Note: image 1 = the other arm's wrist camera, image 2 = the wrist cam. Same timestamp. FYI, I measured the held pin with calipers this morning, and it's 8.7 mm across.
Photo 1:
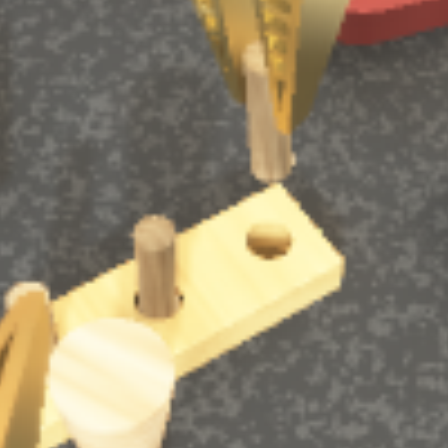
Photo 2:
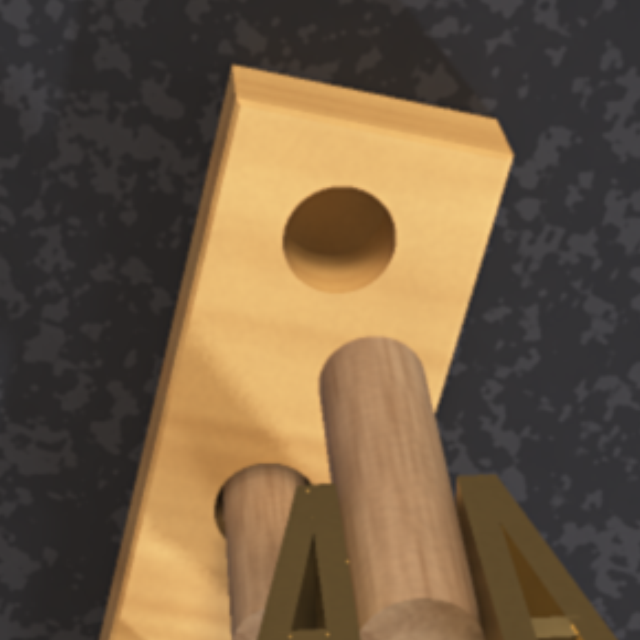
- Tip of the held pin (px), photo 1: [271, 164]
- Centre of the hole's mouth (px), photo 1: [269, 239]
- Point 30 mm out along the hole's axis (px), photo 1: [274, 159]
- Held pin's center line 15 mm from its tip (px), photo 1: [270, 122]
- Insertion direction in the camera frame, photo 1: [0.00, 0.54, 0.84]
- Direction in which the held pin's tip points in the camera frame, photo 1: [0.06, 0.49, 0.87]
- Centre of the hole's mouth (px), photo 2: [339, 240]
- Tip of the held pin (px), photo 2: [372, 383]
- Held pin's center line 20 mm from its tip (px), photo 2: [396, 518]
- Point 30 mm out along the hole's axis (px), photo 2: [368, 373]
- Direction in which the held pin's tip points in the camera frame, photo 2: [0.00, -0.54, 0.84]
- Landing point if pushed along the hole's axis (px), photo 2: [342, 252]
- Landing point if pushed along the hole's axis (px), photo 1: [266, 243]
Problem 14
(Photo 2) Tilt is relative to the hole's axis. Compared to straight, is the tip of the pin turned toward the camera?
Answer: Yes
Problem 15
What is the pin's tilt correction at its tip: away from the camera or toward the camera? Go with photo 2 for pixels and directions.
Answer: The tip needs 4.6° away from the camera.
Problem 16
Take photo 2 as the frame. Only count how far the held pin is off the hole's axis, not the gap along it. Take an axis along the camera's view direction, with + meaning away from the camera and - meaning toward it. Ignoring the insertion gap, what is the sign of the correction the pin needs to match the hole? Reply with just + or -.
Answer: -
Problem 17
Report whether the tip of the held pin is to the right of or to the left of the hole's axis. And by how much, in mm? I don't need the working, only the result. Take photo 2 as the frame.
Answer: 0.1 mm right
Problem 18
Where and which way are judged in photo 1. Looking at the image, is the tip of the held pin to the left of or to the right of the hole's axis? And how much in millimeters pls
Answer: 0.5 mm left
